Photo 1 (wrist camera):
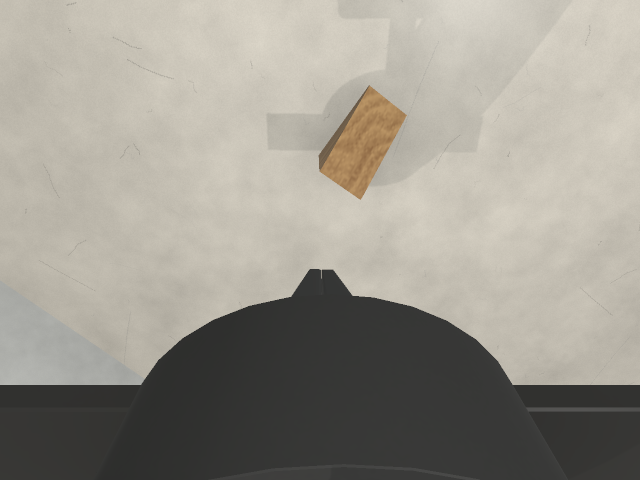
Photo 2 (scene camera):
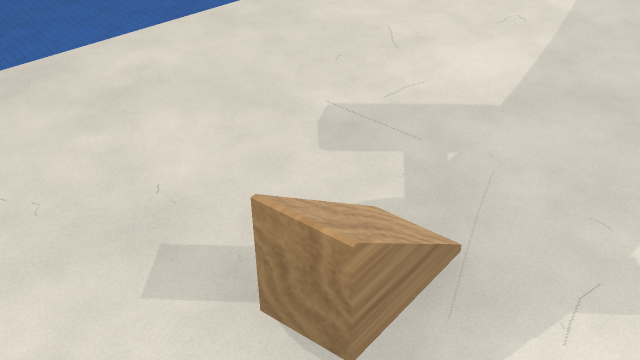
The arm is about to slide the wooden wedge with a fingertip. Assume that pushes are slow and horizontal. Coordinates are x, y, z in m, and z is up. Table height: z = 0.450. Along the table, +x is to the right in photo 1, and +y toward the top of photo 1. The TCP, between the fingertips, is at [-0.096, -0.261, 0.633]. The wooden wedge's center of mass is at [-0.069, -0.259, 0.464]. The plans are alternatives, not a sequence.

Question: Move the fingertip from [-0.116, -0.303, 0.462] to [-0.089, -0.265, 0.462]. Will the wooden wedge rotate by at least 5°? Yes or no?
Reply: Yes

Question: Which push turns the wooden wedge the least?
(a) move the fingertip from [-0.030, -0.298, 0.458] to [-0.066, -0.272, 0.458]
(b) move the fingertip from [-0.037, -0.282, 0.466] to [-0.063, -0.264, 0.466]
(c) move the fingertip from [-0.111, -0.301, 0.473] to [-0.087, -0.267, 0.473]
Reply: (b)

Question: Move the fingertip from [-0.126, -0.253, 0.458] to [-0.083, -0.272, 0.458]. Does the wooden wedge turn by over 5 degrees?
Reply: Yes

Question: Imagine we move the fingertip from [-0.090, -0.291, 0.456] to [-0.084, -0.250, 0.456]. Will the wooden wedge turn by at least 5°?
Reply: Yes

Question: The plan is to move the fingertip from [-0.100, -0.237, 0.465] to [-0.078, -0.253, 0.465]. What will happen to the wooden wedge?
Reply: It slides along with almost no turn.

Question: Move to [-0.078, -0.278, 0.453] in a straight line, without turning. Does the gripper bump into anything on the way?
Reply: Yes
